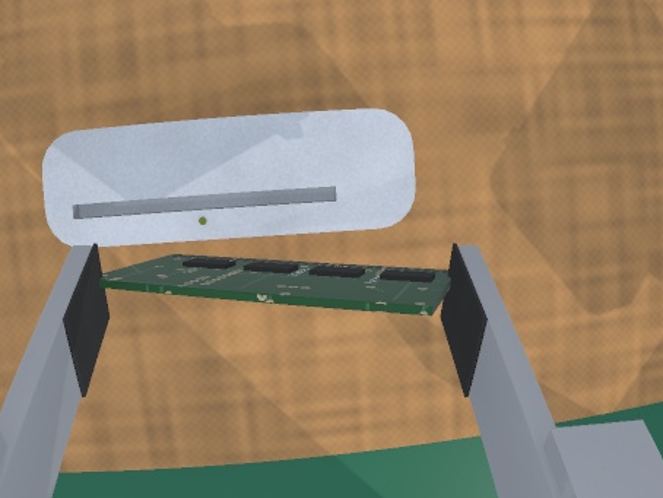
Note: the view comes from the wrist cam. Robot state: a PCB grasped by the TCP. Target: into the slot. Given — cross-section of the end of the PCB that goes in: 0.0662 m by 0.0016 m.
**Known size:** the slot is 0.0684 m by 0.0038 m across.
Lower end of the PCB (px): [305, 265]
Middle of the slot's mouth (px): [201, 202]
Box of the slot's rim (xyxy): [72, 186, 336, 219]
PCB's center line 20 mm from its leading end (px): [271, 281]
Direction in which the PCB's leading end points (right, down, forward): [0.37, -0.13, 0.92]
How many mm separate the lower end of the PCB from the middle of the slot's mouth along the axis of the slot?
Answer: Unclear when looking along the axis: roughly 19 to 37 mm. A look from the side would help.
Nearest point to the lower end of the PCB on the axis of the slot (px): [189, 208]
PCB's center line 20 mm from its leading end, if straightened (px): [309, 280]
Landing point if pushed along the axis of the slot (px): [301, 251]
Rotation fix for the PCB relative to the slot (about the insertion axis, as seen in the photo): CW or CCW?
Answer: CCW
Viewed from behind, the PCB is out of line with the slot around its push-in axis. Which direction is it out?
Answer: Clockwise
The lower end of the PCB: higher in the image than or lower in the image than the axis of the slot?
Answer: Lower
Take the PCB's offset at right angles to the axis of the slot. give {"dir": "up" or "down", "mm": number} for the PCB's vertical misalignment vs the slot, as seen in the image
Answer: {"dir": "down", "mm": 12}
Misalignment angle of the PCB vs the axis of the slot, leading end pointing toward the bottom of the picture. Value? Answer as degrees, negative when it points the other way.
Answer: -0.9
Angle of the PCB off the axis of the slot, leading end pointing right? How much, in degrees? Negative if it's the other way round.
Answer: 21.4
